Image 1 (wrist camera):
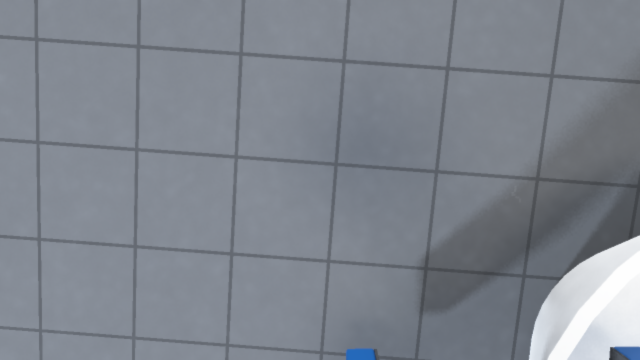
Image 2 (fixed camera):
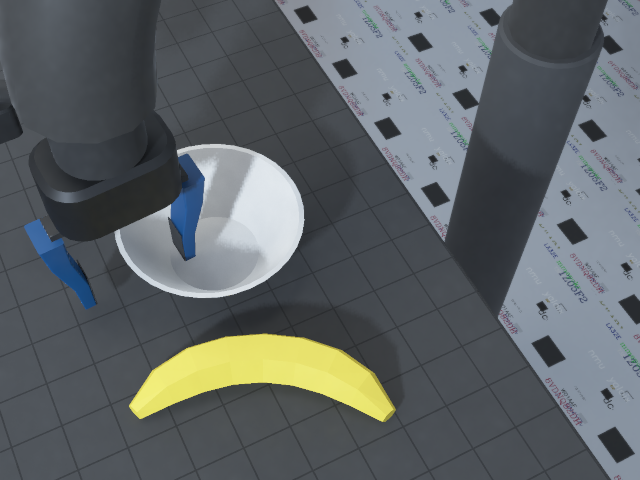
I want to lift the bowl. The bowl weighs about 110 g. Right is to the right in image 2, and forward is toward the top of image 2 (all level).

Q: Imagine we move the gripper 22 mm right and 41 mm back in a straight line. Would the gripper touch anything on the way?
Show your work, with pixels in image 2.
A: Path of the gripper's tip: [136, 272] to [161, 326]
Height above the table: 21 mm to 21 mm
After 26 mm, a finger hits the bowl at [200, 290].
Answer: Yes
